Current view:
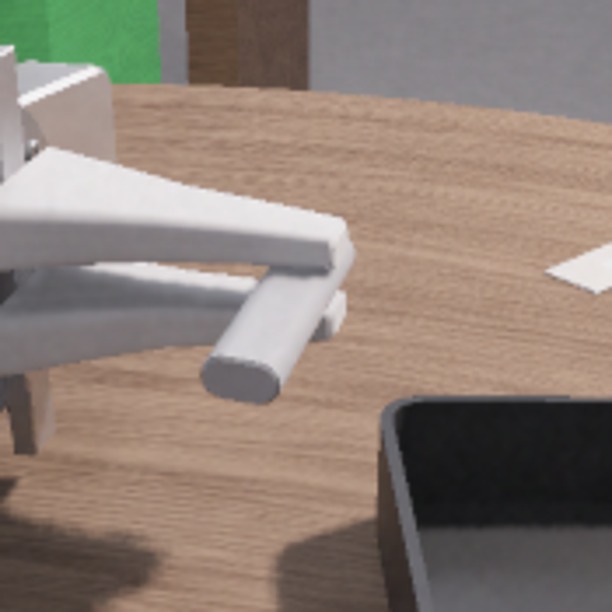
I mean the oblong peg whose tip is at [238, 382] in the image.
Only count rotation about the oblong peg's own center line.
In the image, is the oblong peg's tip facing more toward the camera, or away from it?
Toward
